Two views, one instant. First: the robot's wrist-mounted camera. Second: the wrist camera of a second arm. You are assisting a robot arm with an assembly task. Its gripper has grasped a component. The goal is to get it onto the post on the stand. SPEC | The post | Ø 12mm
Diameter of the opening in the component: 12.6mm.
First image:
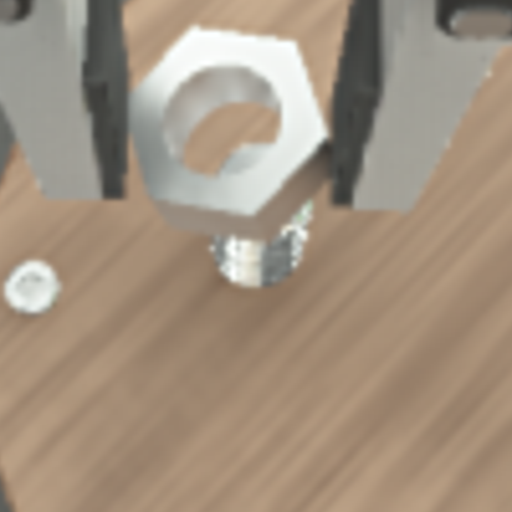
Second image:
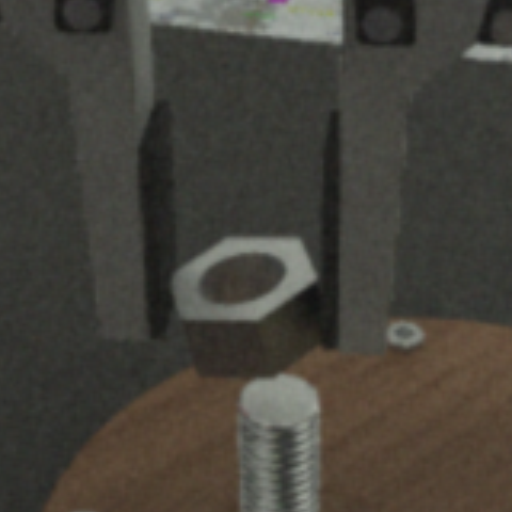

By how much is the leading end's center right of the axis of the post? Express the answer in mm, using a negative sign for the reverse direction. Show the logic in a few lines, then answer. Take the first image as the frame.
Leading end at [239, 154], post at [263, 188]
Gap along the axis ≈ 10.9 mm
Pushed straight on, it lands at [237, 187]
Its miss has a component of 25.6 px left
Scale that way ≈ 8.61 px/mm
Offset = 25.6 / 8.61 = 3.0 mm
=> -3.0

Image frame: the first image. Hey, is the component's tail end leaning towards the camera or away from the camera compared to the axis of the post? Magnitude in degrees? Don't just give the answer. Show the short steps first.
Leading end at [239, 154]
10 mm back along its center line: [222, 120]
If it were straight, that would be at [241, 120]
The difference has a component of 0.0 px away from the camera
At about 9.04 px/mm, that's 0.0 / 9.04 = 0.0 mm
Its tail end leans asin(0.0 / 10) = 0° that way
=> 0°

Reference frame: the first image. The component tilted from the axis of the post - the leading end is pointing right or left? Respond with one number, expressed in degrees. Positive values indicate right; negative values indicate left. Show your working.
Leading end at [239, 154]
10 mm back along its center line: [222, 120]
If it were straight, that would be at [241, 120]
The difference has a component of 19.3 px left
At about 9.72 px/mm, that's 19.3 / 9.72 = 2.0 mm
Its tail end leans asin(2.0 / 10) = 12° that way, so its leading end points right
=> 12
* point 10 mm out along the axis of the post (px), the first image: [266, 158]
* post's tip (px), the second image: [278, 398]
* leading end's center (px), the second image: [257, 336]
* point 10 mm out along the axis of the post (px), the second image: [278, 343]
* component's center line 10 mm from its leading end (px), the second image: [241, 279]
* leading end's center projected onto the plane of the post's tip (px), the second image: [258, 396]
